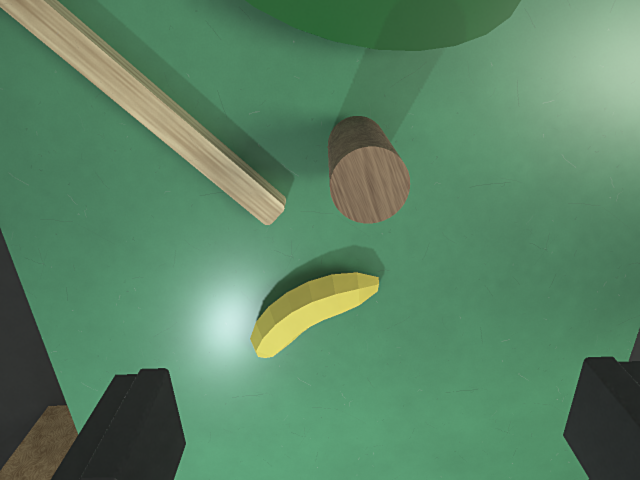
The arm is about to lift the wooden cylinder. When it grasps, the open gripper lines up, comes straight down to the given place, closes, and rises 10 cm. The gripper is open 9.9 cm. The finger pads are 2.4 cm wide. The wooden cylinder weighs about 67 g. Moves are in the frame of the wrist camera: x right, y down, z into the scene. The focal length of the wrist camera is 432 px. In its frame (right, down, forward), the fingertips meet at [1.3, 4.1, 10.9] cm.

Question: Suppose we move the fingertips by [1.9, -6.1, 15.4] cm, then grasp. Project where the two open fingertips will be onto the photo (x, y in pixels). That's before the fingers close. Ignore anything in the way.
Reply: [292, 209] and [454, 204]

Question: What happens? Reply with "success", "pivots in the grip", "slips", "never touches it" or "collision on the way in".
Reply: slips

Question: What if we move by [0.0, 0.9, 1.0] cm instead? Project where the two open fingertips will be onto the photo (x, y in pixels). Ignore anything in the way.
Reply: [190, 423] and [550, 415]

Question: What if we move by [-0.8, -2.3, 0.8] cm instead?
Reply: [158, 312] and [523, 302]

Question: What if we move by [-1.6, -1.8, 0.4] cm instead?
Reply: [120, 334] and [500, 323]

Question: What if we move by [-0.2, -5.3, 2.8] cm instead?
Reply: [200, 208] and [513, 198]

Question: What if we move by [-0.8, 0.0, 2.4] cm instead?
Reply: [178, 377] and [498, 368]

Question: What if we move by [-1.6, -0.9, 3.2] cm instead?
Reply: [162, 343] and [465, 335]
